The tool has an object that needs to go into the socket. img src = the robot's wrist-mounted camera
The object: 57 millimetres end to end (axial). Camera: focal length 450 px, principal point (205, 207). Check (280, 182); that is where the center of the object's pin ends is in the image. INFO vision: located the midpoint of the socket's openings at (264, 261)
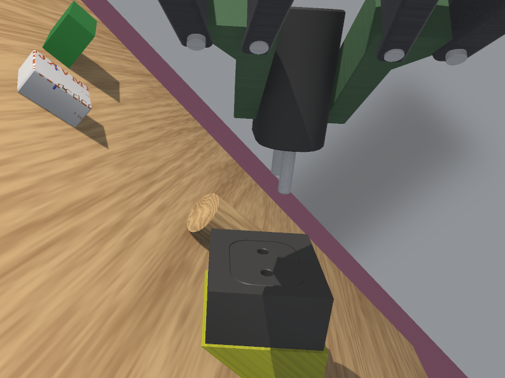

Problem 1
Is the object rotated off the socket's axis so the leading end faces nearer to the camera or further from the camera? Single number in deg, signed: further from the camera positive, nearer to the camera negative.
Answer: 0

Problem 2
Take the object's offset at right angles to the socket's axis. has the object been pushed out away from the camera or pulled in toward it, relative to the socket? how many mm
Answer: pulled in toward the camera, 27.0 mm

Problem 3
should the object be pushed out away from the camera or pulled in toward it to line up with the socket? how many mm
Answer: pushed out away from the camera, 27.0 mm

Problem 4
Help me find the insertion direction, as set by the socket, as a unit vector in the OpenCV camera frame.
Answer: [-0.05, 0.92, 0.40]

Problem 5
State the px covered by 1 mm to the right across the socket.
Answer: 2.2

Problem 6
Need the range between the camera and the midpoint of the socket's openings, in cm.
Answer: 20.9 cm

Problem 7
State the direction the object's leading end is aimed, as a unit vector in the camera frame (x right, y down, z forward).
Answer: [-0.05, 0.92, 0.40]

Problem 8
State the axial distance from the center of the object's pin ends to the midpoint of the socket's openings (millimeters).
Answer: 48.3 mm

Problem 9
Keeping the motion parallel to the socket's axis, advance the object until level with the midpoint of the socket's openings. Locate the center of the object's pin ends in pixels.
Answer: (265, 295)

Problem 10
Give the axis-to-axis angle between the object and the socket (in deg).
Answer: 0°
